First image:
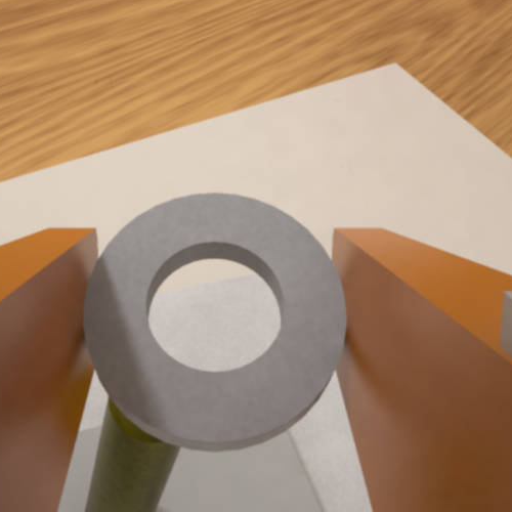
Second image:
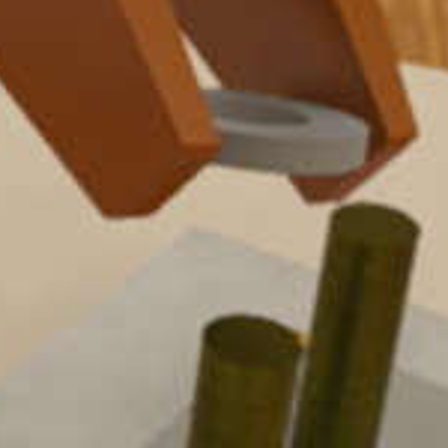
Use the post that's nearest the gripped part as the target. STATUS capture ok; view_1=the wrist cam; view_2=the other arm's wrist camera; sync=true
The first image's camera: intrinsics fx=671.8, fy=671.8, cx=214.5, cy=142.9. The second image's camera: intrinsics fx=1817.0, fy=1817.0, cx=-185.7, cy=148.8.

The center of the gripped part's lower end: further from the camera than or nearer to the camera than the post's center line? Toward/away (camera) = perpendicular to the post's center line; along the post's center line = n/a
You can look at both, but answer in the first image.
nearer
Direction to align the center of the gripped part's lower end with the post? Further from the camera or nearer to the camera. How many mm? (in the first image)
further, 3 mm
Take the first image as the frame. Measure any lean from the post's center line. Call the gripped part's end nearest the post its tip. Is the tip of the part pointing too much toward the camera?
No
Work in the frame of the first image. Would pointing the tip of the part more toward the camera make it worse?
No
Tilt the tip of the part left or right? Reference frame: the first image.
Left
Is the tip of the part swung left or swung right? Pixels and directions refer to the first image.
It's swung right.
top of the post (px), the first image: (152,398)
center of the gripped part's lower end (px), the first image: (214,318)
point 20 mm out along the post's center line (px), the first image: (173,327)
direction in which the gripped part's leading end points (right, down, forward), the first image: [-0.01, 0.61, 0.79]
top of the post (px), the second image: (252,340)
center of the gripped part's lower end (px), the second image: (241,145)
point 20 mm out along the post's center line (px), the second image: (273,210)
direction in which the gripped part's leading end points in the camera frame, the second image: [-0.09, 0.97, 0.22]
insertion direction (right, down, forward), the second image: [-0.02, 0.89, 0.46]
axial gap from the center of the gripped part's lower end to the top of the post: 29 mm
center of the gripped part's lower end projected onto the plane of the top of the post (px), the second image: (213,335)
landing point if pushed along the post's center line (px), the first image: (175,424)
